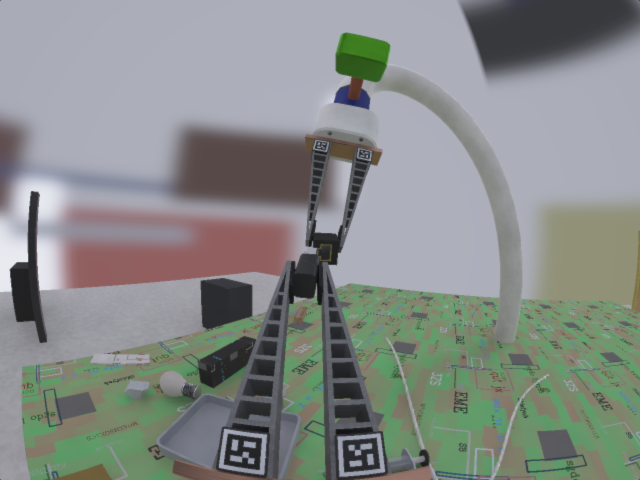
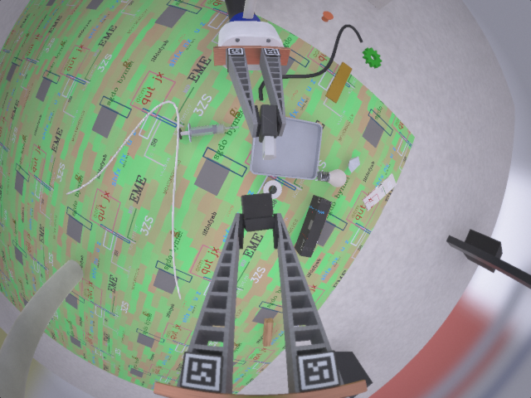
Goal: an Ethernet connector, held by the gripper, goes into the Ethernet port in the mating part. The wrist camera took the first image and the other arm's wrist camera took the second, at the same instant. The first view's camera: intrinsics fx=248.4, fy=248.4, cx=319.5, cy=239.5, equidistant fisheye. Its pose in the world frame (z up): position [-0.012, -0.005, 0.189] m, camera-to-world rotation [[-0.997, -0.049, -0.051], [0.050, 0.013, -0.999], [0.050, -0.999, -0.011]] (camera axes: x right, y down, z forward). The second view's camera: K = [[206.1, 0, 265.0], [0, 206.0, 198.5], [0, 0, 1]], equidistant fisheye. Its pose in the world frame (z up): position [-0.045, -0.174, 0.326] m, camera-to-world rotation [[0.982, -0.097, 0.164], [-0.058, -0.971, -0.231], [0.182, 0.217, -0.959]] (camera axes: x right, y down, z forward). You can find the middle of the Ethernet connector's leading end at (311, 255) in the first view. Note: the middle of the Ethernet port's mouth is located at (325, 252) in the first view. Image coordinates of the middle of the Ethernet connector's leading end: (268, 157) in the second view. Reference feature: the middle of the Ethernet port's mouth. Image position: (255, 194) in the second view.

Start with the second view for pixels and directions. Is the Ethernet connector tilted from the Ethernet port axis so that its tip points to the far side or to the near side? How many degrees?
near side, 7 degrees
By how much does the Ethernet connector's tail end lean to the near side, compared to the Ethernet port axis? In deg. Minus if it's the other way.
-7
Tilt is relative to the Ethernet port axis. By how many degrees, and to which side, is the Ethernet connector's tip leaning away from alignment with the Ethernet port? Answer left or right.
5 degrees, left
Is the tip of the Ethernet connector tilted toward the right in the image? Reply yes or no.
no
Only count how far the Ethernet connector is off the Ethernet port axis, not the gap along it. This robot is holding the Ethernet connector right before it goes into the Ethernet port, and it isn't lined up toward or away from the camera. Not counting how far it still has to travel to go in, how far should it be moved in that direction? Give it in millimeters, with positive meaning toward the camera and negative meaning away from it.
-4.6 mm
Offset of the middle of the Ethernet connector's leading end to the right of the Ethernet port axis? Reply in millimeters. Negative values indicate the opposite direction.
12.6
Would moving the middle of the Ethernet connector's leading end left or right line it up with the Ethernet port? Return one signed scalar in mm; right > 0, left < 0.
-12.6
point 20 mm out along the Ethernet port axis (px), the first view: (327, 261)
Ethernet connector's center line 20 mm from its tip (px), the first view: (308, 268)
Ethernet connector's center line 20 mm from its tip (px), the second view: (267, 133)
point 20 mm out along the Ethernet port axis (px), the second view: (252, 168)
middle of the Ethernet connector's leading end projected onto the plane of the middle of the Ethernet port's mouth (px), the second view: (272, 192)
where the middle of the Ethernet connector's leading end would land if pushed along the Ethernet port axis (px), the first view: (311, 244)
